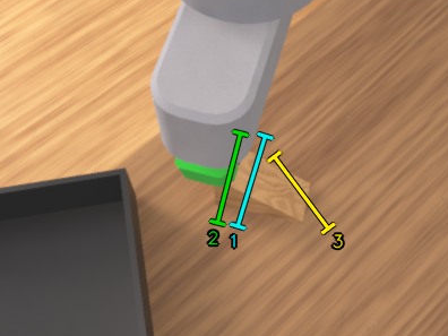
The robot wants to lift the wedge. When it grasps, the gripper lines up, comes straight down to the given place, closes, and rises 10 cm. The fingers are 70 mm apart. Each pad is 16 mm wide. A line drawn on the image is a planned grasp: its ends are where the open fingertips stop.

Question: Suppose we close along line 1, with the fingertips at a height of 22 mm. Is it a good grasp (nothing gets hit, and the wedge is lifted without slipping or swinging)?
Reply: Yes
